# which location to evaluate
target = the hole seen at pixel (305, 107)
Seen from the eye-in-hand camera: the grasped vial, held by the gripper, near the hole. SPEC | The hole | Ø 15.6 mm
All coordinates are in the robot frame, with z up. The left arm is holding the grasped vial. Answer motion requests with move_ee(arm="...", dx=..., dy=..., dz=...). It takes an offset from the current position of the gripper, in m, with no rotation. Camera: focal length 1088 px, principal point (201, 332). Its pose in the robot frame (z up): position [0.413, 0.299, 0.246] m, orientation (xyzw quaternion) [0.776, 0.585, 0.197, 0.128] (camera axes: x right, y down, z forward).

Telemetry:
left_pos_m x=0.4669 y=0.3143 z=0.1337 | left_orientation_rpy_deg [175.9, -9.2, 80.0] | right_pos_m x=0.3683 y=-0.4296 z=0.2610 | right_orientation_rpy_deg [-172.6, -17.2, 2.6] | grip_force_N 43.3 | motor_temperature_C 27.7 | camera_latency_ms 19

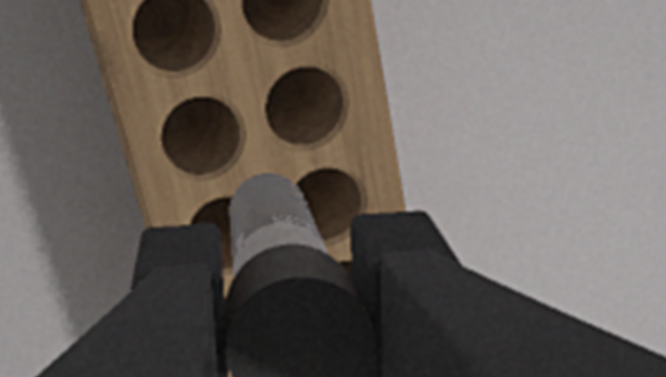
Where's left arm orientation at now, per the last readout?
[175.9, -9.2, 80.0]

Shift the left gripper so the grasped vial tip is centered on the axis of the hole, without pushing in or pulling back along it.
move_ee(arm="left", dx=-0.0029, dy=0.0165, dz=0.0000)

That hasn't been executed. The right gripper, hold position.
move_ee(arm="right", dx=0.0000, dy=0.0000, dz=0.0000)
